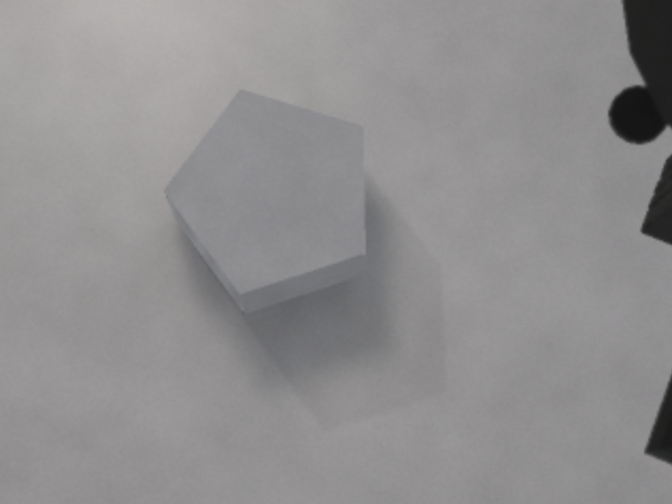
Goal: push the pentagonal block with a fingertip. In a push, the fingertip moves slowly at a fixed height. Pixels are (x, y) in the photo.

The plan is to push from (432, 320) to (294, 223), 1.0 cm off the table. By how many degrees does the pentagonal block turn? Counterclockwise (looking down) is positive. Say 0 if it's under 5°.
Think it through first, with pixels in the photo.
In the photo, it goes mostly left.
The center of mass is at (275, 204). Projected to the push's height, it's at (275, 210).
The push's line passes through the center of mass.
Pushing left, through the center of mass, slides it with almost no turn.
Answer: 0
